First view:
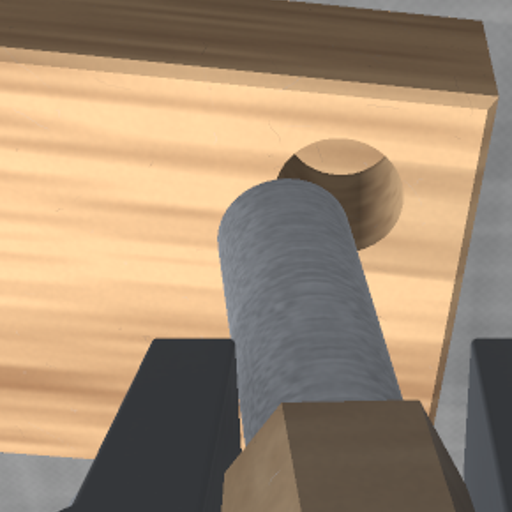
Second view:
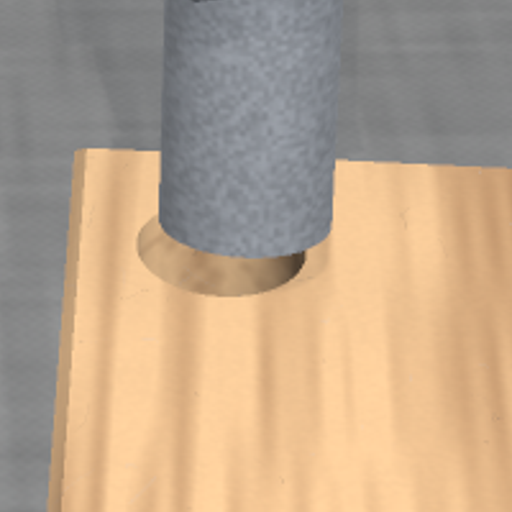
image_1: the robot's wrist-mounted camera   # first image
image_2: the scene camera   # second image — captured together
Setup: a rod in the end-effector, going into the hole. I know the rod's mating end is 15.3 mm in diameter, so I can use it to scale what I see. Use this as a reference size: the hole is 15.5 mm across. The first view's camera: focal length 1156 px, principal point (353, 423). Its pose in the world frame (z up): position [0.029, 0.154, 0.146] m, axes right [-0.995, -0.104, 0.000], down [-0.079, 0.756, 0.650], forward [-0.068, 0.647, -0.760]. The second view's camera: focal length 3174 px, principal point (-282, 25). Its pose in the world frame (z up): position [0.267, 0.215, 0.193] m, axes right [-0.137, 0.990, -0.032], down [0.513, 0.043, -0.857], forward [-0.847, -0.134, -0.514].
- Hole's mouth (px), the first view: (338, 197)
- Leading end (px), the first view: (283, 238)
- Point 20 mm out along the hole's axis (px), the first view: (337, 292)
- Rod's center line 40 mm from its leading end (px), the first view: (335, 472)
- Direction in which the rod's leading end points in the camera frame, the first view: [-0.16, -0.64, 0.75]
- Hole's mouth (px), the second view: (221, 247)
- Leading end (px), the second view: (244, 220)
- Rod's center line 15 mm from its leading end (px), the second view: (250, 65)
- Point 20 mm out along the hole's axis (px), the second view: (232, 62)
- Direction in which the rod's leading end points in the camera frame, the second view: [0.03, 0.93, 0.37]
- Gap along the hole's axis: 7 mm
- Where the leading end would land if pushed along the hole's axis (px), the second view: (240, 287)
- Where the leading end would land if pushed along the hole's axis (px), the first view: (286, 206)
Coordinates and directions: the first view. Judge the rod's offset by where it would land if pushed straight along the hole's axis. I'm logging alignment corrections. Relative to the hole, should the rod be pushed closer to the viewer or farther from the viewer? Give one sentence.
It should be pushed closer to the viewer.
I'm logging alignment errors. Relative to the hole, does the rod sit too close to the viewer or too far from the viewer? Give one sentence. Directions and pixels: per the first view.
It sits too far from the viewer.
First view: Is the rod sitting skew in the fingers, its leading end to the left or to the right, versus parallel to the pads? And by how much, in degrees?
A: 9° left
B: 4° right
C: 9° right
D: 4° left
A
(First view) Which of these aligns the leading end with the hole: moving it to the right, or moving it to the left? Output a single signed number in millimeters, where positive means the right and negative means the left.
6
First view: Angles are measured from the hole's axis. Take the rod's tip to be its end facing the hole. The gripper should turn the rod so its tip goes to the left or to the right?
So the tip goes to the right.
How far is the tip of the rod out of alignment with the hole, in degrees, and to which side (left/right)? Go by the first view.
9 degrees, left
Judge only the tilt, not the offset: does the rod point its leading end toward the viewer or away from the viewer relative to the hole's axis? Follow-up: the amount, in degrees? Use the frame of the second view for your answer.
Toward, 9°
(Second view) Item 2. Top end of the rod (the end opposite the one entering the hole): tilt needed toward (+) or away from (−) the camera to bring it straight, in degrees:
9°
